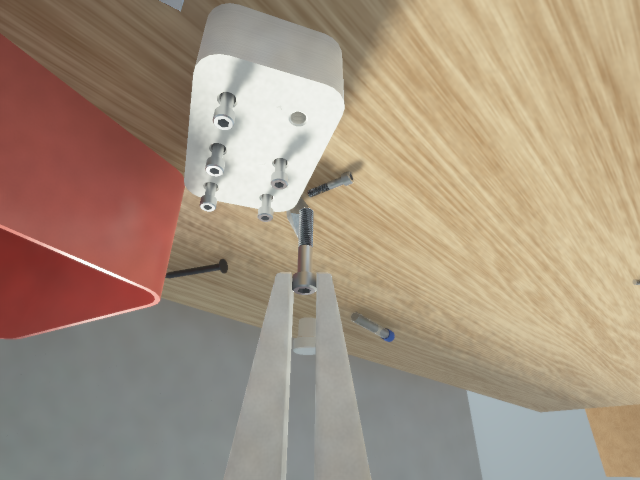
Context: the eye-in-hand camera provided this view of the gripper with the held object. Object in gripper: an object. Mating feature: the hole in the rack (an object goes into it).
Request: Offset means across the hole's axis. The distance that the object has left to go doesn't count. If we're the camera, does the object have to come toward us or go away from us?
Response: toward us

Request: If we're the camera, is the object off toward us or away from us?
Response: away from us

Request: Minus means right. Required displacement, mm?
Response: 4.1 mm

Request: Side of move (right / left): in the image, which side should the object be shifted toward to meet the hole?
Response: Left
